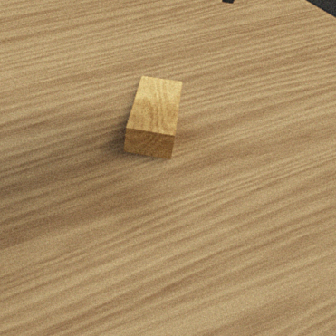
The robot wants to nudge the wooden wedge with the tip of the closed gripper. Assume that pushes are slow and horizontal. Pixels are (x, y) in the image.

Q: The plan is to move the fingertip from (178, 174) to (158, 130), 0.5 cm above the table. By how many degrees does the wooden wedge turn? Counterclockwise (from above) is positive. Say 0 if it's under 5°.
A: 0
